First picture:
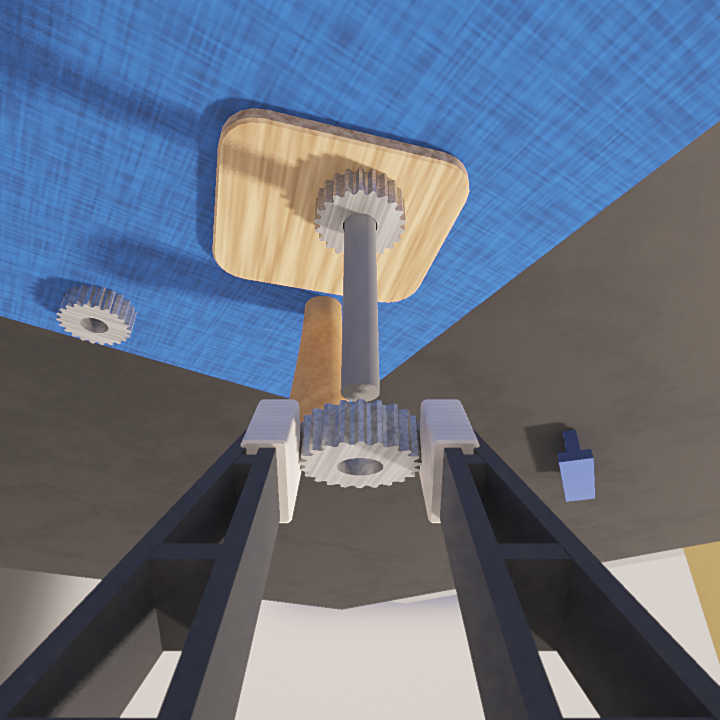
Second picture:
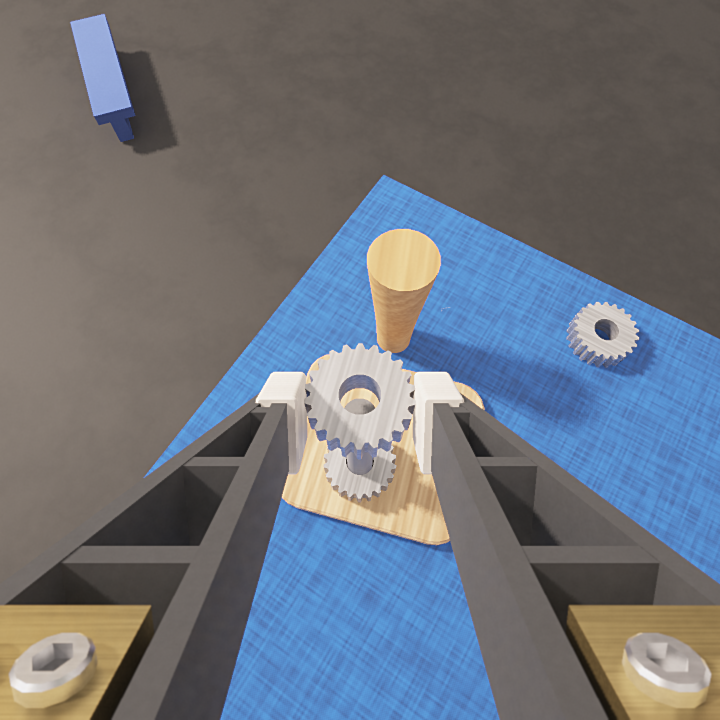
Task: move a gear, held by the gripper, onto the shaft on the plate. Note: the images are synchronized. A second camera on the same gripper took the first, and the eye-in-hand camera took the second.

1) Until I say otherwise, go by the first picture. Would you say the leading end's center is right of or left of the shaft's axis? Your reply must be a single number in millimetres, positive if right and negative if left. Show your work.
Leading end at [360, 427], shaft at [360, 392]
Gap along the axis ≈ 9.3 mm
Pushed straight on, it lands at [360, 390]
Its miss has a component of 0.0 px right
Scale that way ≈ 4.32 px/mm
Offset = 0.0 / 4.32 = 0.0 mm
So: 0.0
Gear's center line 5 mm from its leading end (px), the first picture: [360, 448]
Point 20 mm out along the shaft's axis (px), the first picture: [360, 475]
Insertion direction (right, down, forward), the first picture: [0.00, -0.84, 0.54]
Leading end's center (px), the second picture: [359, 407]
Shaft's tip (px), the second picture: [359, 414]
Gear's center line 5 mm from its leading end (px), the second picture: [359, 400]
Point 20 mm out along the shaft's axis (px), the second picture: [359, 387]
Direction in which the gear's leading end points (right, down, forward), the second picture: [0.00, 0.40, 0.92]
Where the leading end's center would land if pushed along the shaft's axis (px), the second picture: [359, 418]
